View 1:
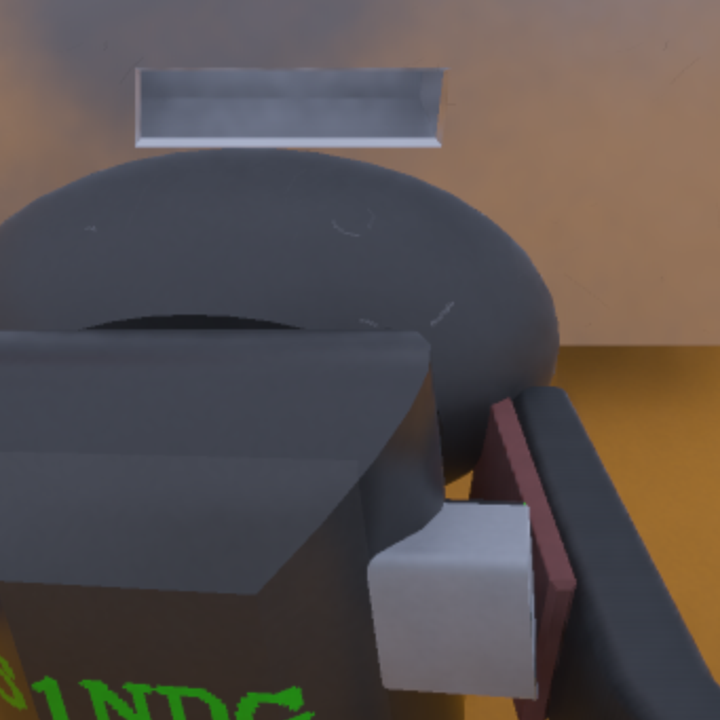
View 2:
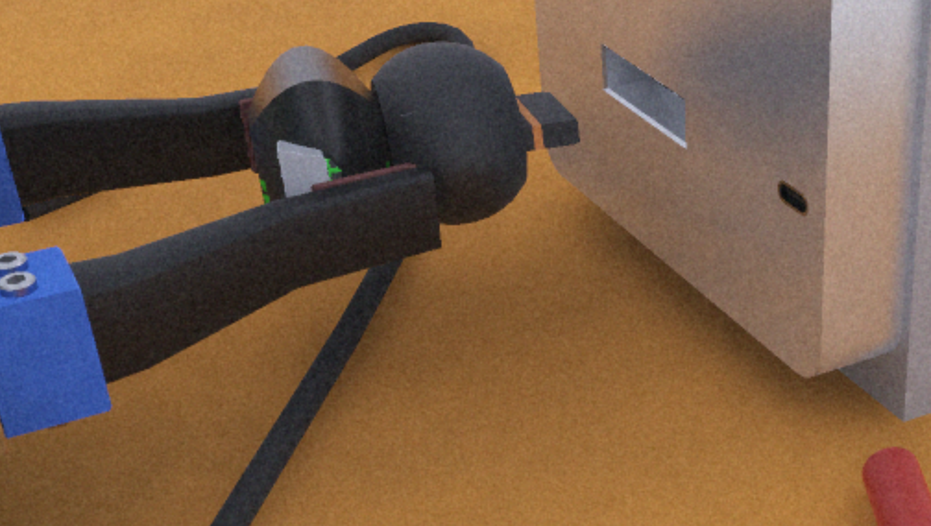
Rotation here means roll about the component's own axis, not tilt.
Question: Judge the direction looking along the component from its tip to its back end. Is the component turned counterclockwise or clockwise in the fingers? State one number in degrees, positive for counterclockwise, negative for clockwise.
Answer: -10.4
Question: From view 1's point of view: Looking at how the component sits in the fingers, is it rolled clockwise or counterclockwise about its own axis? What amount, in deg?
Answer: counterclockwise, 10.4 degrees
